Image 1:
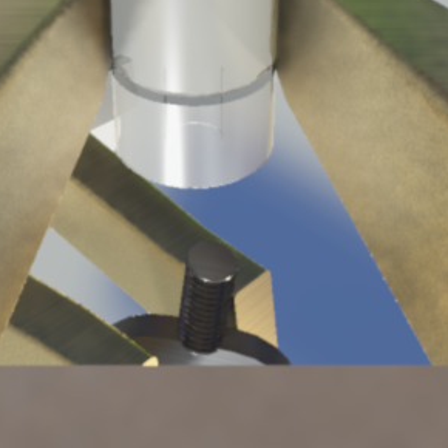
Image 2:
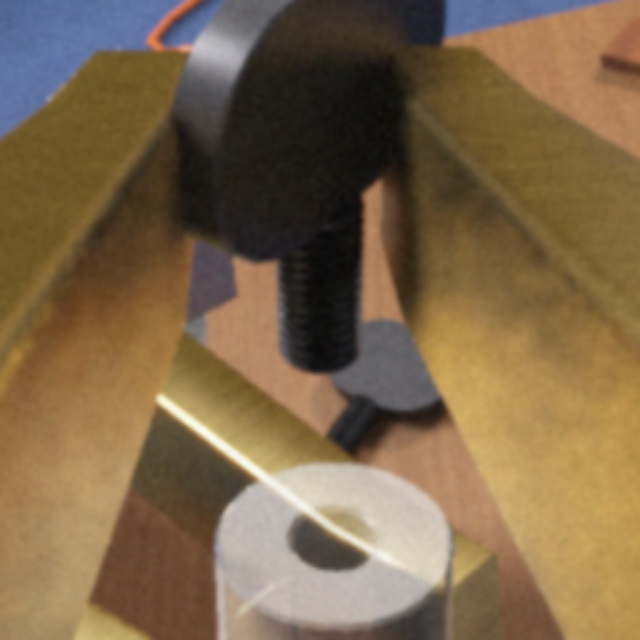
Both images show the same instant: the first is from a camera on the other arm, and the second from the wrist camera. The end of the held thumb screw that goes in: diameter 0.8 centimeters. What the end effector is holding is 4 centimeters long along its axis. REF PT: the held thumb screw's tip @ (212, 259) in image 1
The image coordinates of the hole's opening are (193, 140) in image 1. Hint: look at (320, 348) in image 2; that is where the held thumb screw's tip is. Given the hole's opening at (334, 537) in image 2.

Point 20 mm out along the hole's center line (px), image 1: (194, 248)
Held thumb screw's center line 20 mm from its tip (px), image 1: (198, 347)
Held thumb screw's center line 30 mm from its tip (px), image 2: (319, 72)
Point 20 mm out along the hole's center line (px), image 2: (335, 362)
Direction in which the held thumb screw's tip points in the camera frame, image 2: [0.02, 0.85, 0.53]
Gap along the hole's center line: 18 mm
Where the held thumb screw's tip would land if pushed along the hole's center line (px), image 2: (320, 502)
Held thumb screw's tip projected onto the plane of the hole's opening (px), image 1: (212, 158)
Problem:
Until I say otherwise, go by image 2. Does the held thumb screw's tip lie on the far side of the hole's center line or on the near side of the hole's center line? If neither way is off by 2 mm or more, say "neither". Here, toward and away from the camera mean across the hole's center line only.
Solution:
Far side
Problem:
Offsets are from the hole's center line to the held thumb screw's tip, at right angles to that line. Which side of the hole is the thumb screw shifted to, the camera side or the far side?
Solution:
The far side, 5 mm.
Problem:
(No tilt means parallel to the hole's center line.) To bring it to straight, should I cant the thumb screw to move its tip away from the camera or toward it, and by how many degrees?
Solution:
Tip toward the camera, 8°
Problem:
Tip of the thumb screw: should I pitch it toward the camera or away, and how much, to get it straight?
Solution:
Toward, 8°
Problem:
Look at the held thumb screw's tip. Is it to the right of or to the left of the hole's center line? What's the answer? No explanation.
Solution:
Left
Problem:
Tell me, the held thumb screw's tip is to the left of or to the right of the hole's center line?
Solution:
Left
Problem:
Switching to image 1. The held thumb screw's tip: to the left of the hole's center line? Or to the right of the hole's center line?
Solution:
Right
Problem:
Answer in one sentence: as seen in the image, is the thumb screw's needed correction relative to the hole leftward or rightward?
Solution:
Its needed correction is leftward.
